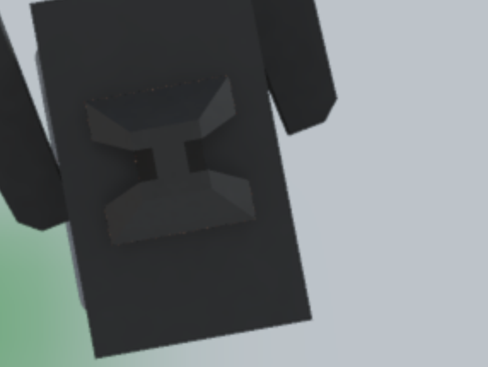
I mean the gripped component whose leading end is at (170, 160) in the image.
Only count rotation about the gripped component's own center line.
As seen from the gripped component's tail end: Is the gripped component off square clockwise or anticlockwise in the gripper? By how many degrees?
Anticlockwise, 11°
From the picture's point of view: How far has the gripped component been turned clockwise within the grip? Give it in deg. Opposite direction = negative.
11
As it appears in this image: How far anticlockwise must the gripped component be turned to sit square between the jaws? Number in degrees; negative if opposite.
11
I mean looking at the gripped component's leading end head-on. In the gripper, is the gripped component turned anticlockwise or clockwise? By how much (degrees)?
Clockwise, 11°
